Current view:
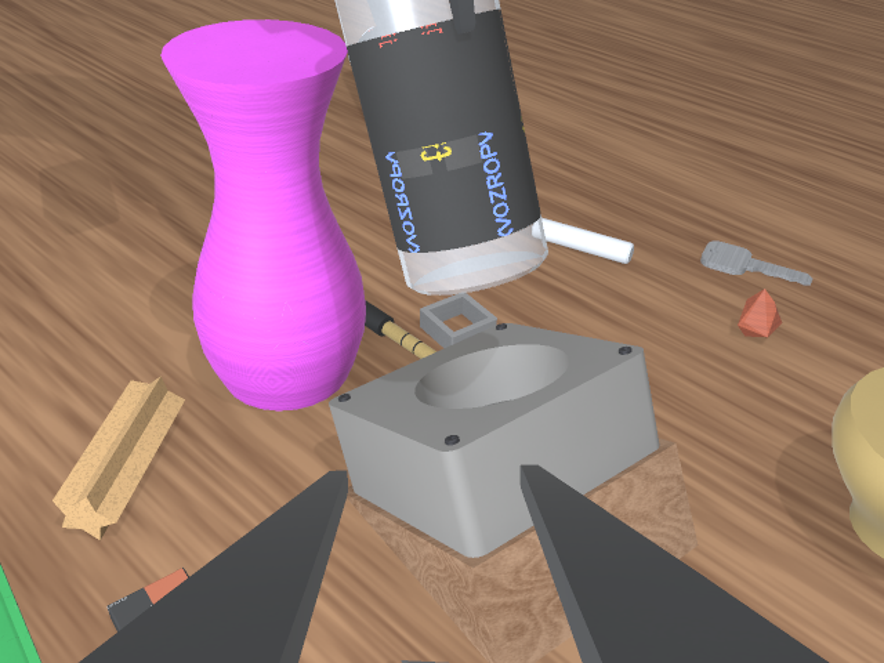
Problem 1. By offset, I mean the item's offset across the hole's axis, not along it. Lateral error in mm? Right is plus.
3 mm

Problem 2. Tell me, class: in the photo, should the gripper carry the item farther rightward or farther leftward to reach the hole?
It should carry it farther leftward.

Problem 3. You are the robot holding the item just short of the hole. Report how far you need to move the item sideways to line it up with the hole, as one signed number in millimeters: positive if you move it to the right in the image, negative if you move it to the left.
-3 mm

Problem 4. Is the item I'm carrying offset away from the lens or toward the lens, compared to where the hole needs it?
It's offset toward the lens.
